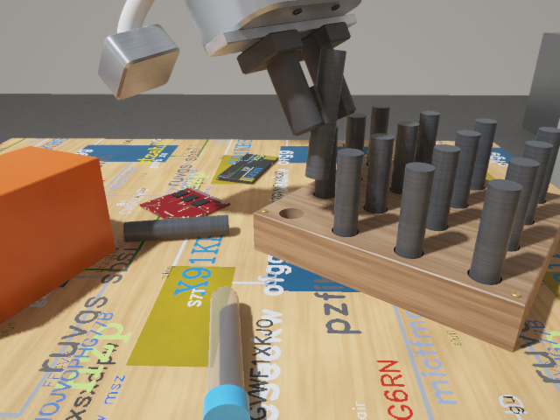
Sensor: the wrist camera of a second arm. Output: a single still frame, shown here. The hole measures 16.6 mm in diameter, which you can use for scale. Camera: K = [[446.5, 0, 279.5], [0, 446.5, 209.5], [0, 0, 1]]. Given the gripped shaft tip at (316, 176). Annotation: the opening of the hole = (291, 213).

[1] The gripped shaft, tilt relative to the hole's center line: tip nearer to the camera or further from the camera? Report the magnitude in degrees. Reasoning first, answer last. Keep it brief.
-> If it were straight, the gripped shaft would be seen about 69° from end-on
It's seen about 76° from end-on
Its back end leans 76 - 69 = 7° further from the camera, so its tip points nearer to the camera
=> nearer, 7°
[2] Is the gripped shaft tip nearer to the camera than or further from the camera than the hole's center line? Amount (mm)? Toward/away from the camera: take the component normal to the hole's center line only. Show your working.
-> Tip at (316, 176), hole at (291, 213)
Gap along the axis ≈ 30.5 mm
Pushed straight in, it lands at (315, 221)
Its miss has a component of 7.6 px nearer to the camera
Scale that way ≈ 0.67 px/mm
Offset = 7.6 / 0.67 = 11.3 mm
=> nearer, 11.3 mm
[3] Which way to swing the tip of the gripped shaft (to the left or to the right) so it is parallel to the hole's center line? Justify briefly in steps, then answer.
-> Tip at (316, 176)
50 mm back along its center line: (327, 92)
If it were straight, that would be at (319, 93)
The difference has a component of 8.7 px to the right
At about 1.77 px/mm, that's 8.7 / 1.77 = 4.9 mm
Its back end leans asin(4.9 / 50) = 6° that way, so its tip points to the left
=> right
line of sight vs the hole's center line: 65°
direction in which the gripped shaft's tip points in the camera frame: [-0.10, 0.94, 0.32]
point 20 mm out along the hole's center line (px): (291, 185)
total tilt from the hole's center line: 9°
